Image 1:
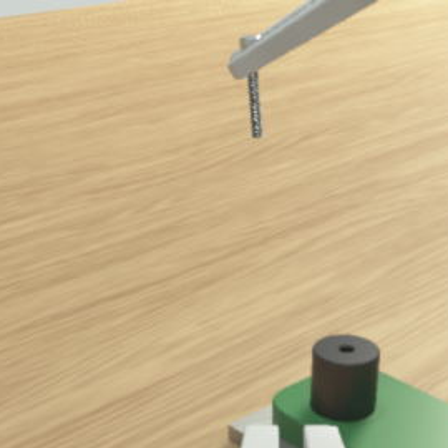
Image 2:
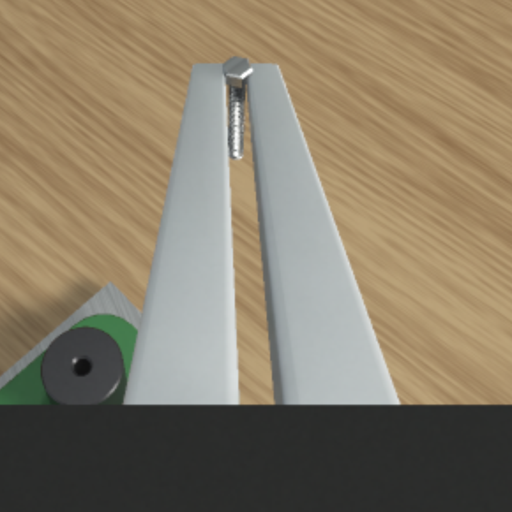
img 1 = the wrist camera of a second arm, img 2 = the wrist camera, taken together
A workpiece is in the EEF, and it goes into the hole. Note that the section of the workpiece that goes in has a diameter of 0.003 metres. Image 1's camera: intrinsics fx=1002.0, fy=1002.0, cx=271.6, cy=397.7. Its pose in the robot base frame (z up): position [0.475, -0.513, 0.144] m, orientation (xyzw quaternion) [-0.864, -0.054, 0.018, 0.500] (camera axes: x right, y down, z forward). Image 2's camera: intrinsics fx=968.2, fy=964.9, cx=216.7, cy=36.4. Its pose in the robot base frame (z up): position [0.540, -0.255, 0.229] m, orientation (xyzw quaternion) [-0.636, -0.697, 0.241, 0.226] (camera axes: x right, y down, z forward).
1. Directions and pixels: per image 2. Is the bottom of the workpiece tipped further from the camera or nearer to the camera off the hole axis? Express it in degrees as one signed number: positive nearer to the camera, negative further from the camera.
+5.3
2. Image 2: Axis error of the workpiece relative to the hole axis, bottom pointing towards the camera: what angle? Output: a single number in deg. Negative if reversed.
+5.3
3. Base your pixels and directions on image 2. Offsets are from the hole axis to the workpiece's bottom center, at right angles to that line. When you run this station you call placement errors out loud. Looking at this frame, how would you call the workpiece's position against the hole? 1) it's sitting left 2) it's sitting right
2
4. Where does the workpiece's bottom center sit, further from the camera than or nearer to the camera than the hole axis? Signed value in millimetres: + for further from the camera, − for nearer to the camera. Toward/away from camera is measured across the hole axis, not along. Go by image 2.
+20
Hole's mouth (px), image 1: [346, 348]
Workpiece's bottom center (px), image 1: [257, 136]
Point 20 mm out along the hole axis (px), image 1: [351, 274]
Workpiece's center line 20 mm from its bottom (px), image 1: [251, 56]
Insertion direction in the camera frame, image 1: [-0.02, 0.87, 0.50]
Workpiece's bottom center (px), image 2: [235, 154]
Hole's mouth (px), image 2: [81, 365]
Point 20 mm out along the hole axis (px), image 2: [71, 328]
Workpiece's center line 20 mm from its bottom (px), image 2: [237, 84]
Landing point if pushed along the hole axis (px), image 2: [231, 258]
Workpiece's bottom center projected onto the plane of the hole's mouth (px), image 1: [255, 295]
